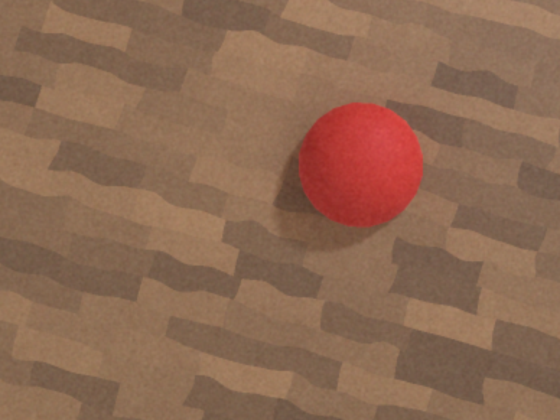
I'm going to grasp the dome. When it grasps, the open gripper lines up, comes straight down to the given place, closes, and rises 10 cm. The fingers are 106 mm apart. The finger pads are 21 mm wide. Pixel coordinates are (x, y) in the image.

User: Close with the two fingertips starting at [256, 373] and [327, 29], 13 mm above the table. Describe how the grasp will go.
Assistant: It slips out as the fingers close.
